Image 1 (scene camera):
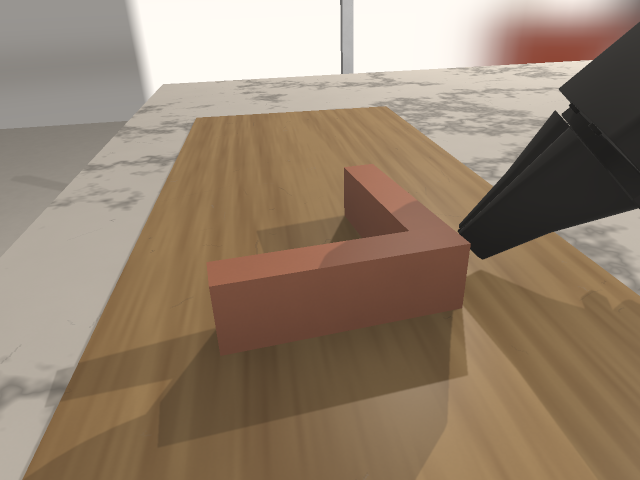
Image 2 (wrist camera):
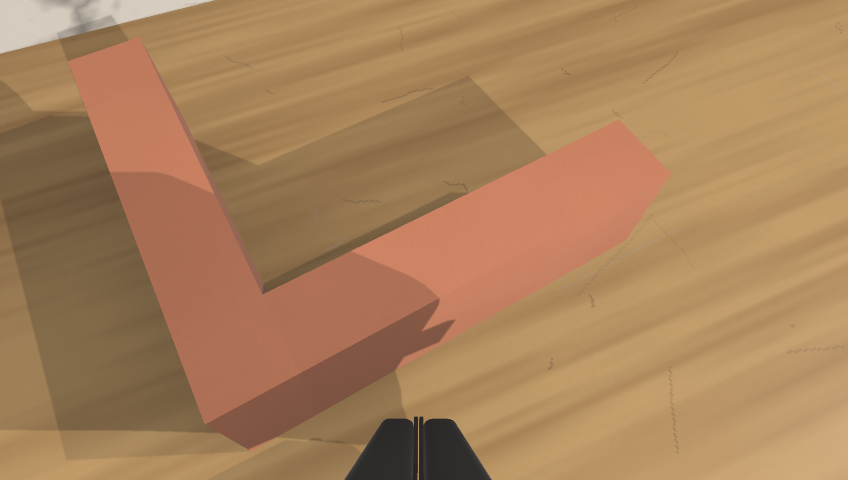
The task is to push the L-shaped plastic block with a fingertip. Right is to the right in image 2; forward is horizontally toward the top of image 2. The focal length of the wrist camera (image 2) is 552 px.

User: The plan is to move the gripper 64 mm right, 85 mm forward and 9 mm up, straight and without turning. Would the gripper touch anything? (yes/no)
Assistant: yes
